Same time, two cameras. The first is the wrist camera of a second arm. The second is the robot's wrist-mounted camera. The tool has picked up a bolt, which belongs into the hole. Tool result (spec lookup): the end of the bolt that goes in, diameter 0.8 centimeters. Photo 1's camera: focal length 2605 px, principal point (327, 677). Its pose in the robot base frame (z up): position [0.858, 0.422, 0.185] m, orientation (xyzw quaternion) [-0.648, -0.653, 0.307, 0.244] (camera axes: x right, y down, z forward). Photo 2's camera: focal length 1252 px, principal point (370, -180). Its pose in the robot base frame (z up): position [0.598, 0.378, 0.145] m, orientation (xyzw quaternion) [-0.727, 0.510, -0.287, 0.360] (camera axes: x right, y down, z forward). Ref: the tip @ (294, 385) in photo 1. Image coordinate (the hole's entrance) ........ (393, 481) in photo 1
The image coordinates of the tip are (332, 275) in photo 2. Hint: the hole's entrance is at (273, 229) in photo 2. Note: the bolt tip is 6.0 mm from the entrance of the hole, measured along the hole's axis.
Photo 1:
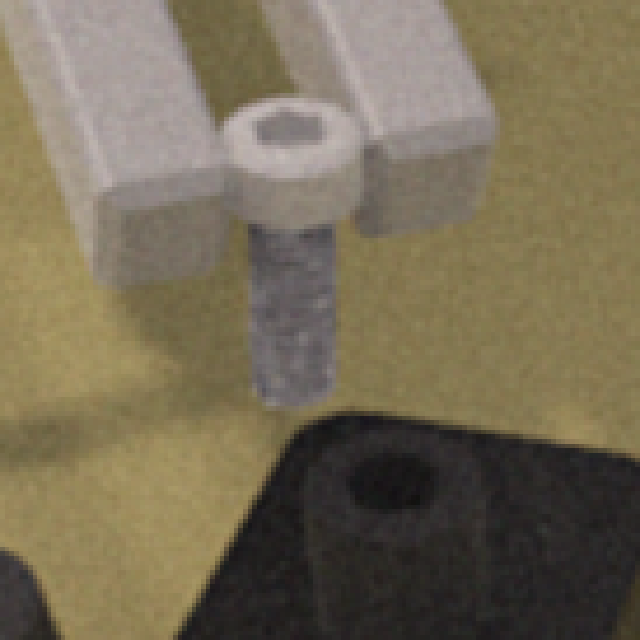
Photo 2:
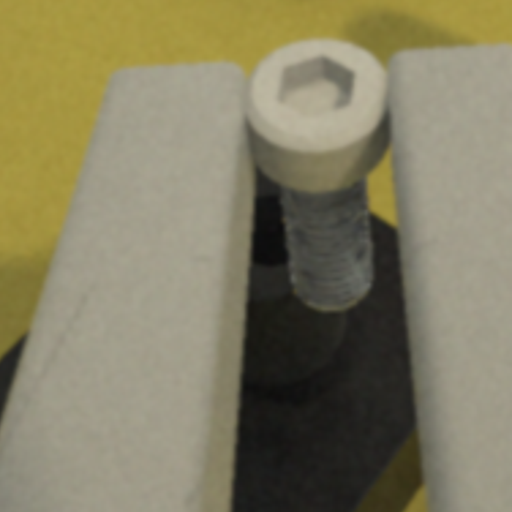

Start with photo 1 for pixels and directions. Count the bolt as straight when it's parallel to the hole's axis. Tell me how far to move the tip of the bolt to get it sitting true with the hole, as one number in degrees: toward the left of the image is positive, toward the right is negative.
-4°

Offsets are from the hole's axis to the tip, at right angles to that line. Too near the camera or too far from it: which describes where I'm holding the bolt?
Too far from it.

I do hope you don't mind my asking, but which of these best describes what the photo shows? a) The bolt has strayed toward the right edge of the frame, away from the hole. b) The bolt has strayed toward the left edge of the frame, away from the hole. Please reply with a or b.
b

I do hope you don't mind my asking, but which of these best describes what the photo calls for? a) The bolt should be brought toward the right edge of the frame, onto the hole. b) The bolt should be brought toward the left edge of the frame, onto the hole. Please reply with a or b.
a

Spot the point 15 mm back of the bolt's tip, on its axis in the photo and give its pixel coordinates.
(292, 246)

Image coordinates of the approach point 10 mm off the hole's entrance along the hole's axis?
(386, 394)

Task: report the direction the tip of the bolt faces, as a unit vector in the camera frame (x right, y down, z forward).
[0.00, 0.74, 0.67]

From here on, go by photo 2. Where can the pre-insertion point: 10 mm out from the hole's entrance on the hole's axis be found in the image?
(273, 167)

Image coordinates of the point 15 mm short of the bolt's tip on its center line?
(323, 175)

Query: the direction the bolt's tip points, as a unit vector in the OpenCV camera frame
[0.03, 0.81, 0.58]

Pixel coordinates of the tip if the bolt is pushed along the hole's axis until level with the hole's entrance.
(330, 312)

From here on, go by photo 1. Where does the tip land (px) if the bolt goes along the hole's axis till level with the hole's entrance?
(300, 436)
